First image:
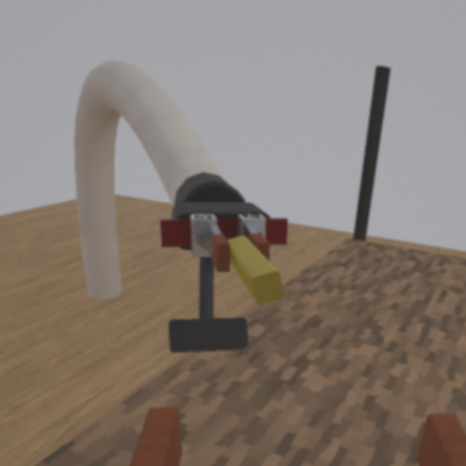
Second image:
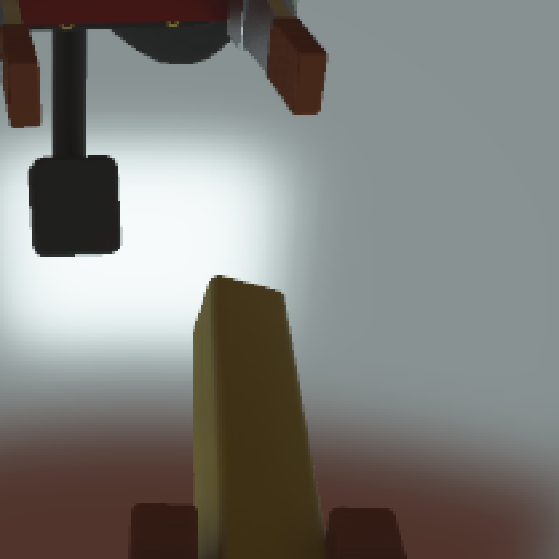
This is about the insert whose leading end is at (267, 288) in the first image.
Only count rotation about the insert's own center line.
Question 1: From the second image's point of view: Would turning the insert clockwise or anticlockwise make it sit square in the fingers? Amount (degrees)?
14.0° anticlockwise
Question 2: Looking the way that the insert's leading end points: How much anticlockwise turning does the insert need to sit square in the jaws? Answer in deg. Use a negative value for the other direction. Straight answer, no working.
14.0
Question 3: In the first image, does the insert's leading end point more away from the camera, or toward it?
toward
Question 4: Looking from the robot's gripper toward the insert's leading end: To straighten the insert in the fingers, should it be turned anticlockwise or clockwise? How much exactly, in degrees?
14.0° anticlockwise
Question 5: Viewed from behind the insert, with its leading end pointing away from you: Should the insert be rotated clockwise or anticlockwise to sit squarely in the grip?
anticlockwise
